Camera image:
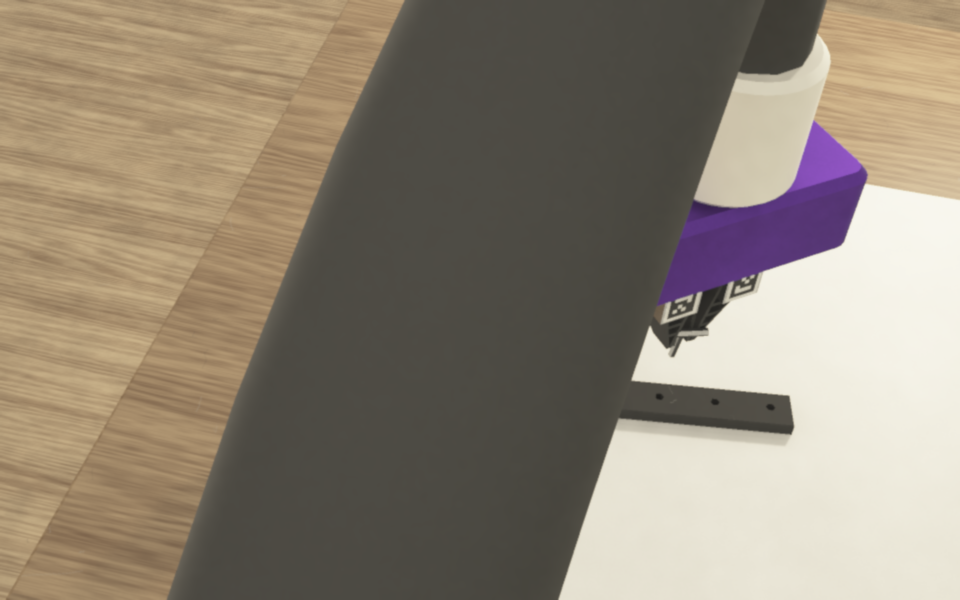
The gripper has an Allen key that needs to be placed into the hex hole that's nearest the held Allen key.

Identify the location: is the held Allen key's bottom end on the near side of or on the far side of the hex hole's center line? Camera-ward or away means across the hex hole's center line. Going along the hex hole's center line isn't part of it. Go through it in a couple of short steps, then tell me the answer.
Tip at [671, 354], hex hole at [659, 396]
Gap along the axis ≈ 29.9 mm
Pushed straight in, it lands at [660, 400]
Its miss has a component of 3.0 px to the near side
Scale that way ≈ 1.6 px/mm
Offset = 3.0 / 1.6 = 1.9 mm
Answer: near side
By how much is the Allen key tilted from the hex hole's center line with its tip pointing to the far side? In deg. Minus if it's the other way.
28
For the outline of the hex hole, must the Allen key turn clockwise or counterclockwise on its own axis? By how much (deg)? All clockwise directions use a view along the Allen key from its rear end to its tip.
Can't tell exactly from this view: somewhere between 29° clockwise and 12° counterclockwise. A closer look or another angle would help.
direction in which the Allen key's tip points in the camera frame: [0.02, 0.32, 0.95]
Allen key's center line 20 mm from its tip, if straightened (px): [680, 321]
